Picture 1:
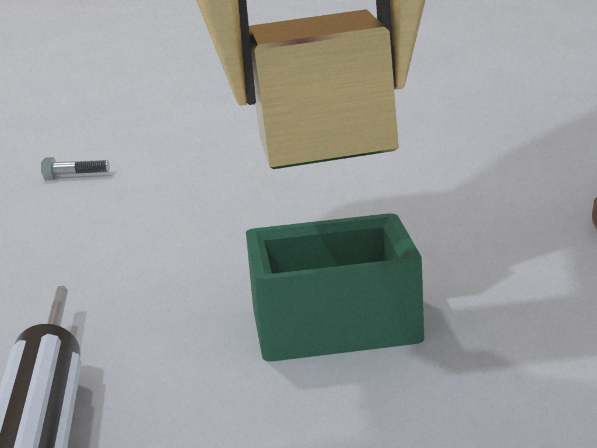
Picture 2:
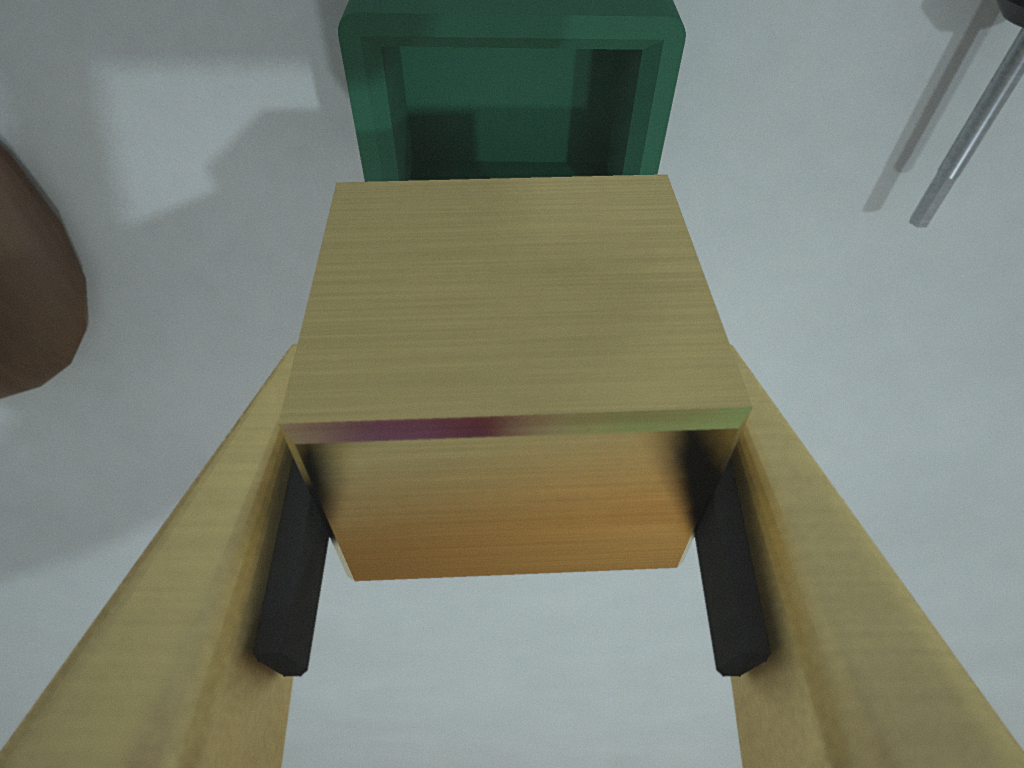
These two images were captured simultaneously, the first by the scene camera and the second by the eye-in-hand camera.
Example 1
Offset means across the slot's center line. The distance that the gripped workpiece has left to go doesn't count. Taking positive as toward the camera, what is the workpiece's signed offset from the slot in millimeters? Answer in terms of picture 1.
+0.8 mm
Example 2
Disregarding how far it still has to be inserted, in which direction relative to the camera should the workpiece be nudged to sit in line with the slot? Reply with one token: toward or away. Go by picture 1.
away
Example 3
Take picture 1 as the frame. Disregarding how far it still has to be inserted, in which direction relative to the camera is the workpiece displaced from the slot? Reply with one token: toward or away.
toward
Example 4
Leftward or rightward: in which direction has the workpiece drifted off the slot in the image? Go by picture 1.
Rightward
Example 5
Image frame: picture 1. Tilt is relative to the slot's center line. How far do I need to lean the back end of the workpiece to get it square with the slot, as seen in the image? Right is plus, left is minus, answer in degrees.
2°
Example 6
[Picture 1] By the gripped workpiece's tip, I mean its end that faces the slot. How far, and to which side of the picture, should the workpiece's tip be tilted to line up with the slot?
2° to the left
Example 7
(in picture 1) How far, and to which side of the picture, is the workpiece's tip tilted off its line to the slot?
2° to the right
